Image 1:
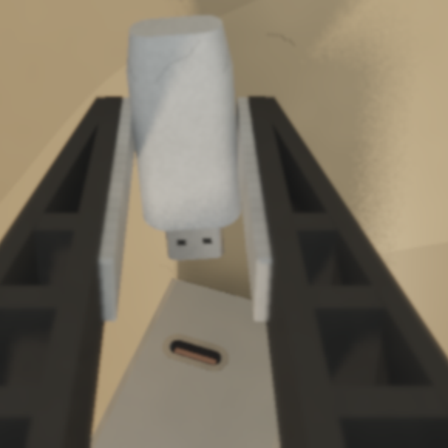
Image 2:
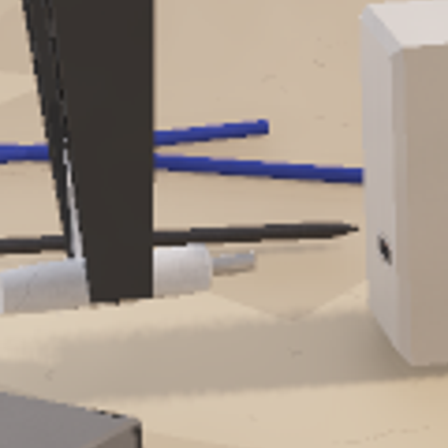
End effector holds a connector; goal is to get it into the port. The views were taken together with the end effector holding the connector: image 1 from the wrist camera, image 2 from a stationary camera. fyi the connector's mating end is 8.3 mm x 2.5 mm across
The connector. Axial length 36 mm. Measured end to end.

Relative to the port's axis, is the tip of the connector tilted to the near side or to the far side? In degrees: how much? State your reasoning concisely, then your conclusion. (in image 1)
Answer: If it were straight, the connector would be seen about 47° from end-on
It's seen about 49° from end-on
Its rear end leans 49 - 47 = 2° to the far side, so its tip points to the near side
=> Near side, 2°

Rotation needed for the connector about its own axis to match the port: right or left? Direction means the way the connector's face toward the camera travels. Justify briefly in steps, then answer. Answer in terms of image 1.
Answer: Across its tip, its midline runs from x=167, y=256 to x=224, y=252
Matched to the port, that would run from x=169, y=249 to x=223, y=259
So it's rolled about 20° right
=> Left
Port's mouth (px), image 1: x=195, y=352
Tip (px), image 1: x=196, y=254
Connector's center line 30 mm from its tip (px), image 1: x=179, y=69
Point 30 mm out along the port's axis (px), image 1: x=196, y=195
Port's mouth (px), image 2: x=385, y=250
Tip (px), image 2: x=250, y=262
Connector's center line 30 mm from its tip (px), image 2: x=41, y=288
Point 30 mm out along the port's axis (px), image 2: x=176, y=269
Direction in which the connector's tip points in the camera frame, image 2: [0.95, -0.10, 0.30]
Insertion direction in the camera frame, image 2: [0.97, -0.07, 0.23]
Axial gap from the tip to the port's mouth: 19.5 mm
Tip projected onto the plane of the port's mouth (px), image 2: x=385, y=250
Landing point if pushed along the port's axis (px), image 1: x=195, y=352

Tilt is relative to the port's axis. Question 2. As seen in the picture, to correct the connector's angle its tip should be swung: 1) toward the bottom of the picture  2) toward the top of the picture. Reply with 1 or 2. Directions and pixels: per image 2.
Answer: 1

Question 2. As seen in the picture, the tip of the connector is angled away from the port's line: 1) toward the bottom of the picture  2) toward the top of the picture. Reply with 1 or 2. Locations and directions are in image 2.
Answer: 2
